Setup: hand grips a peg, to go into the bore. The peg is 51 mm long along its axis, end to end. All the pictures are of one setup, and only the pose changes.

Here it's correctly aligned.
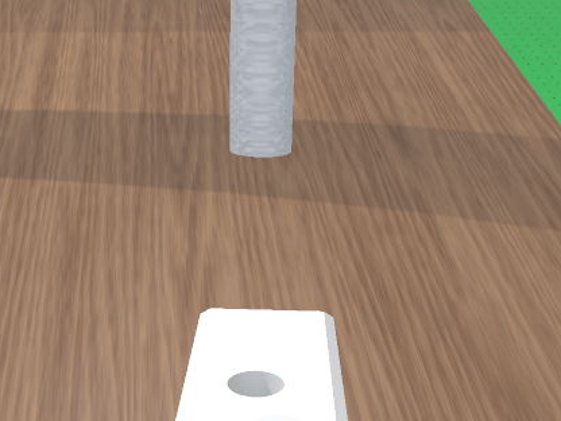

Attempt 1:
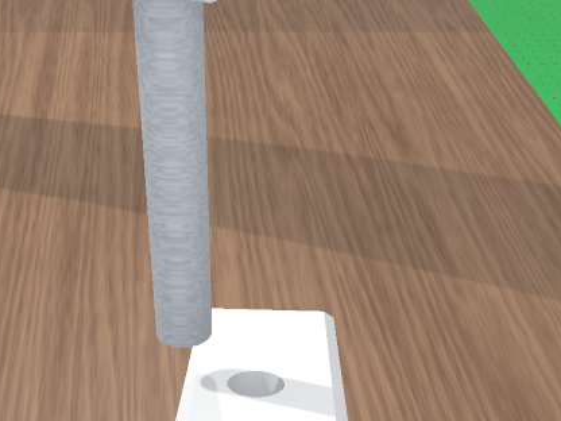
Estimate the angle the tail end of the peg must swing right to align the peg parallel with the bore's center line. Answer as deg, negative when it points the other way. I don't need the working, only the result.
1
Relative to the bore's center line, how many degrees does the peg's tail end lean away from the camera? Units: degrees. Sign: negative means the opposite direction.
-10
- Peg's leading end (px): (184, 331)
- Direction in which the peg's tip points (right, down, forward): [-0.01, 0.83, 0.55]

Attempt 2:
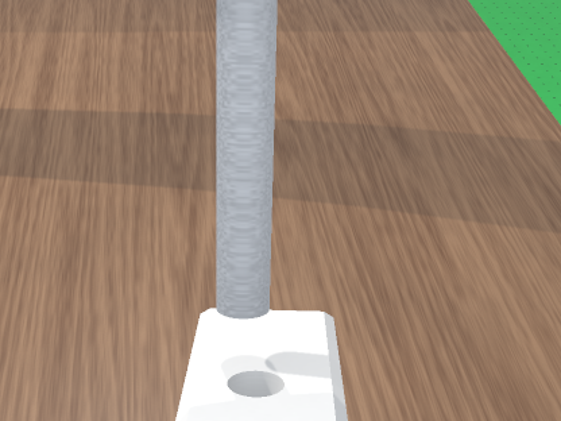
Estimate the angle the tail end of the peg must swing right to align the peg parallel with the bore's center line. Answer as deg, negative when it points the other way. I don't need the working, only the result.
0
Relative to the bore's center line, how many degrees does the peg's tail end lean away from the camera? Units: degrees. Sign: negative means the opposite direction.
0
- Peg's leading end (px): (242, 308)
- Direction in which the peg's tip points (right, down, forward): [-0.02, 0.92, 0.40]

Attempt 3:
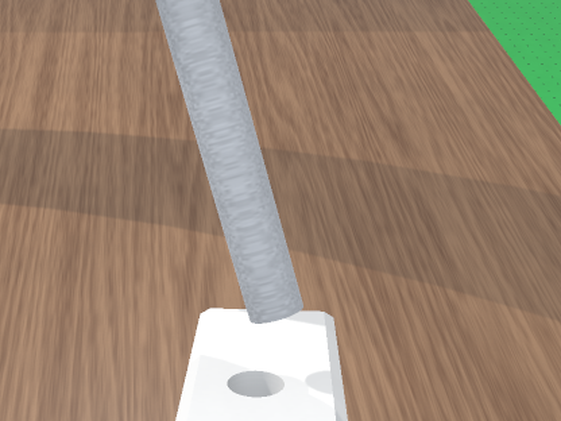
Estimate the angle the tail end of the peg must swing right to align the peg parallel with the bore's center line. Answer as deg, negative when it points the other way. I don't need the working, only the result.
17
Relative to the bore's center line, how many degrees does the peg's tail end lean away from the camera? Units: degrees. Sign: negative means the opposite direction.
7
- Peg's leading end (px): (276, 313)
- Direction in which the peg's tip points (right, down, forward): [0.27, 0.93, 0.27]

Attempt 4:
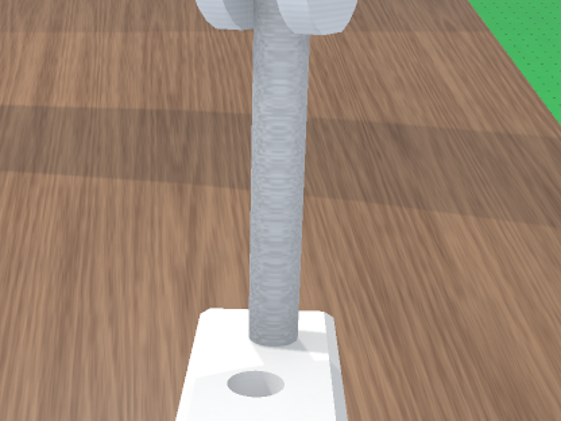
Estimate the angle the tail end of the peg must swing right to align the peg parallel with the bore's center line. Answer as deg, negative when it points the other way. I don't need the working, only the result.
0
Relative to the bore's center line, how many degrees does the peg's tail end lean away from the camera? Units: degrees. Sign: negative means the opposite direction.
0
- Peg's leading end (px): (273, 336)
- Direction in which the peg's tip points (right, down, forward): [-0.02, 0.92, 0.39]

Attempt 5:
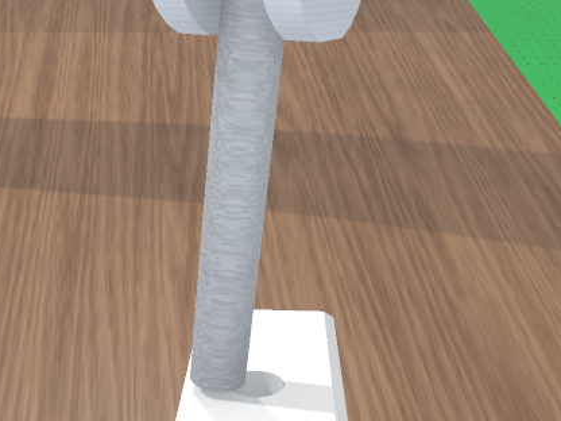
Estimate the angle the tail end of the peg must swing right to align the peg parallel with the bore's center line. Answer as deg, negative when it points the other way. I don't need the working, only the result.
-5
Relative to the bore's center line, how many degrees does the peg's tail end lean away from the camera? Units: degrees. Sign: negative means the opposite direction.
-2
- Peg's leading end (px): (217, 378)
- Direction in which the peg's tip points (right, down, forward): [-0.11, 0.90, 0.42]

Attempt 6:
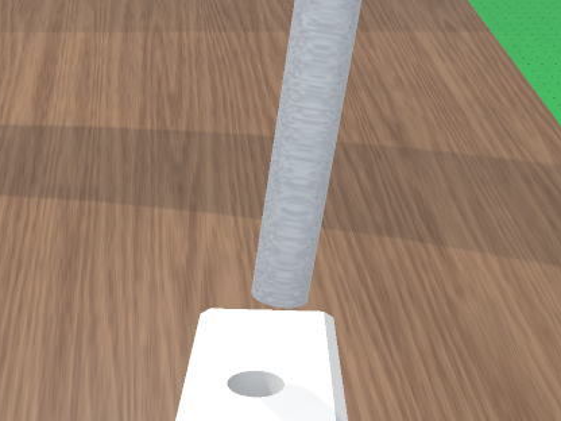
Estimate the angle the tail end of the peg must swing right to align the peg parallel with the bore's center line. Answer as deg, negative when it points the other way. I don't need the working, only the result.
-7
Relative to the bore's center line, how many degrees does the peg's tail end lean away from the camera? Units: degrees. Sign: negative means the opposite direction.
-2
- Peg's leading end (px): (279, 295)
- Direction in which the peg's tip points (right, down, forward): [-0.14, 0.89, 0.42]

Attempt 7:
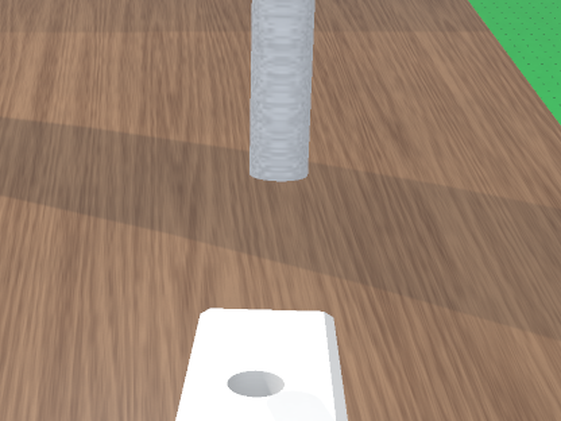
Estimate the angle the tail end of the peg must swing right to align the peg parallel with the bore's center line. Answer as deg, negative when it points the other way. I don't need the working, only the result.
0
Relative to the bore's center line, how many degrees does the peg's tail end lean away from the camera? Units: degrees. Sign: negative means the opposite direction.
0
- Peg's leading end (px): (278, 174)
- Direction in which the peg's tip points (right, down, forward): [-0.02, 0.92, 0.40]
